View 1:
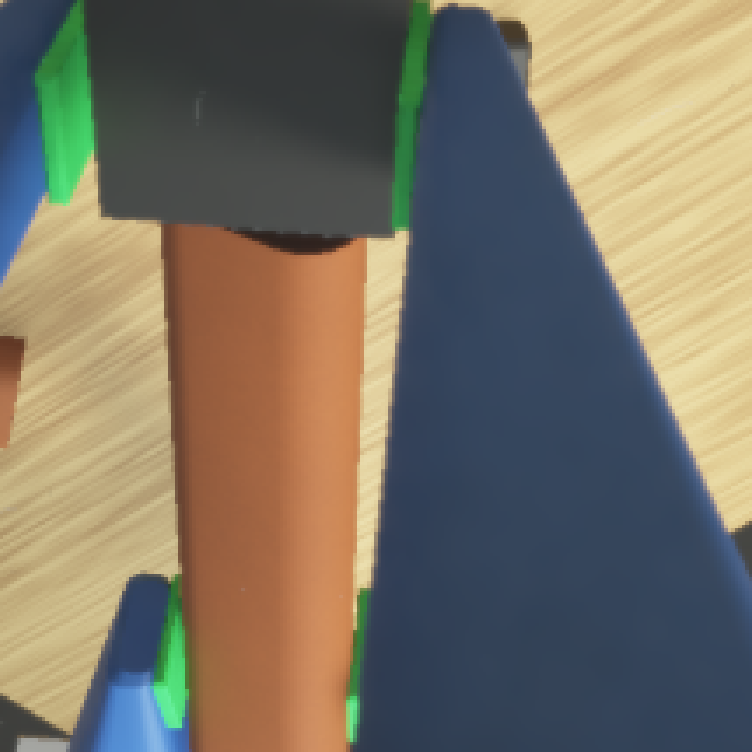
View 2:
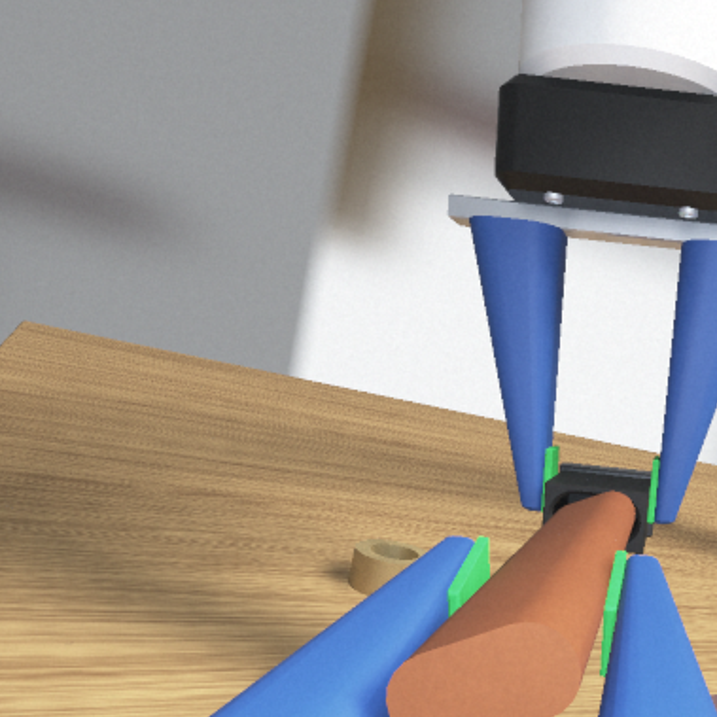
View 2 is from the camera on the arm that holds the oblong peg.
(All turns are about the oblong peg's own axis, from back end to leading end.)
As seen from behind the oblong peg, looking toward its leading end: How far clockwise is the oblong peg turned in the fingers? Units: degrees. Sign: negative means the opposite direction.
-25
